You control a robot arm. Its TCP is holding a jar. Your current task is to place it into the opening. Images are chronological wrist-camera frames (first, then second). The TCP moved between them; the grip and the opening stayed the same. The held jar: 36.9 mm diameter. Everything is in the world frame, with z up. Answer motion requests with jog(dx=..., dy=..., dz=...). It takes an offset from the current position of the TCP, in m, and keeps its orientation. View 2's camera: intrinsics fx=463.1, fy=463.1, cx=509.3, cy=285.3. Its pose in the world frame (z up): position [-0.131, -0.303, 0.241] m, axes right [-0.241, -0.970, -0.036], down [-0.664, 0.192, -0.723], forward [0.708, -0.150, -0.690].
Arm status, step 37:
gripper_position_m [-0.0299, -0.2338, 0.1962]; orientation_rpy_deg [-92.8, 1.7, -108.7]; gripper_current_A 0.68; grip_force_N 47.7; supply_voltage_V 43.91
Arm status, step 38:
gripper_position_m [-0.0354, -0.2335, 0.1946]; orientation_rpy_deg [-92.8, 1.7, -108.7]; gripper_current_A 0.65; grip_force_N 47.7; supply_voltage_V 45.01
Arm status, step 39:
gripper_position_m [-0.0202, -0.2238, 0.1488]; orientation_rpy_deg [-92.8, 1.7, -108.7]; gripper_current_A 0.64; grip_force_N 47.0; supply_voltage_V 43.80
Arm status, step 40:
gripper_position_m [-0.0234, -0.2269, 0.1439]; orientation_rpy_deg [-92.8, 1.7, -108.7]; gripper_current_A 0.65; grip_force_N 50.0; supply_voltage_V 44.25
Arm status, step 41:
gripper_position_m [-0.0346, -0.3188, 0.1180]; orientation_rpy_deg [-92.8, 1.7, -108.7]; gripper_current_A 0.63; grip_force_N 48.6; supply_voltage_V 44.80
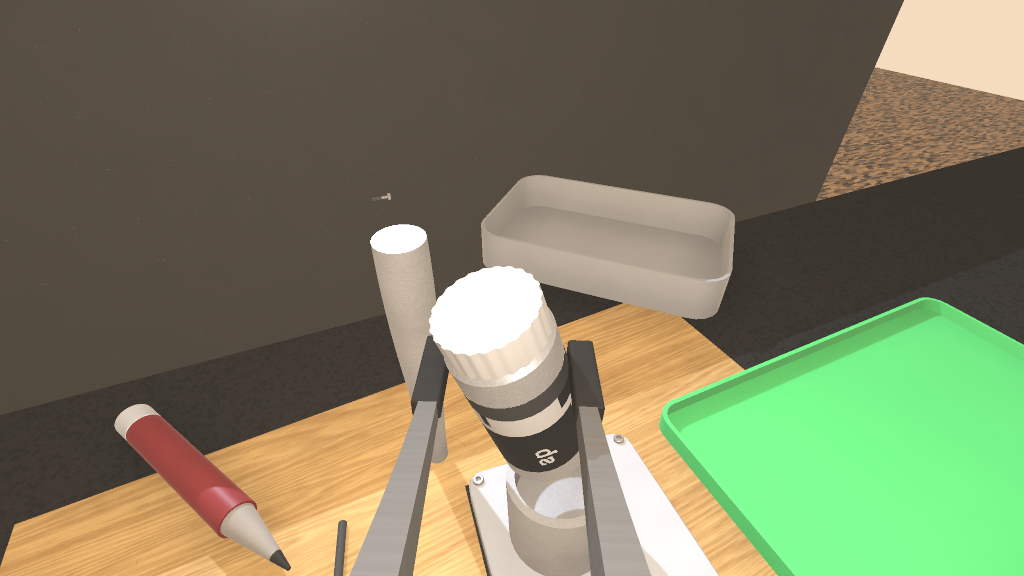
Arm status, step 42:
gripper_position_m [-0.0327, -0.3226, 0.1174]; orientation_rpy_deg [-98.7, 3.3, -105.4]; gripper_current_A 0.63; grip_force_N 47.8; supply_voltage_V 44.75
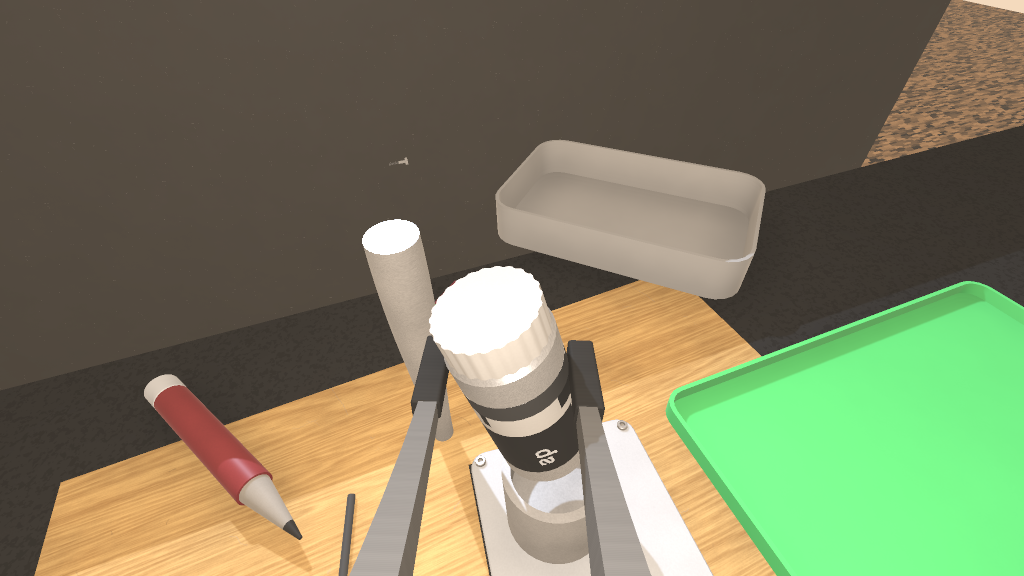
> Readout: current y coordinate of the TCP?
-0.3226
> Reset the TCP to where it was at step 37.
jog(dx=0.0028, dy=0.0888, dz=0.0788)
